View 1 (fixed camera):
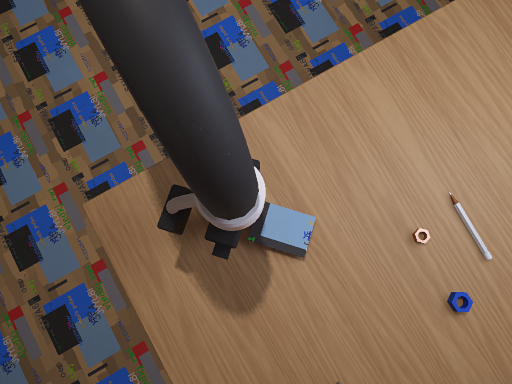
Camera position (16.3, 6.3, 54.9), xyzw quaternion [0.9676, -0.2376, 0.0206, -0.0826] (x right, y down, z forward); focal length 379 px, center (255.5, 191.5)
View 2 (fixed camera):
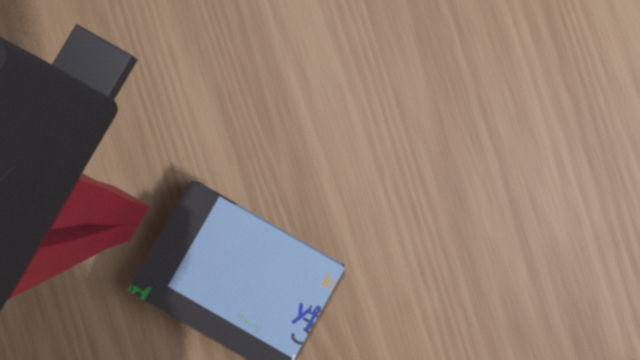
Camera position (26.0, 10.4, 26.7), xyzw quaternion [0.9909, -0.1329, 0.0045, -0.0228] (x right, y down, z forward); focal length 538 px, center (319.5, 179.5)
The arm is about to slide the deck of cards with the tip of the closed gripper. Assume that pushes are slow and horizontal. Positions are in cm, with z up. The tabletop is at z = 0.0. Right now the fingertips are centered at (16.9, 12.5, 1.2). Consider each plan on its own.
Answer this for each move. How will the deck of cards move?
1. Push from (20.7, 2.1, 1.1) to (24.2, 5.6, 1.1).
It slides, and turns counterclockwise by about 35° (seen from above).
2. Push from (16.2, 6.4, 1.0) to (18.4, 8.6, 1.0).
It slides, and turns clockwise by about 15° (seen from above).
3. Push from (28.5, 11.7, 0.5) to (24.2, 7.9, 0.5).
It slides, and turns clockwise by about 15° (seen from above).
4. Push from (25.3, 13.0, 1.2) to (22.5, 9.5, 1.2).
It slides along with almost no turn.
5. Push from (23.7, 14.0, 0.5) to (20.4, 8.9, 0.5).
It slides, and turns counterclockwise by about 20° (seen from above).
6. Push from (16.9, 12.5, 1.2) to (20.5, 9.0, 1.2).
It slides along with almost no turn.
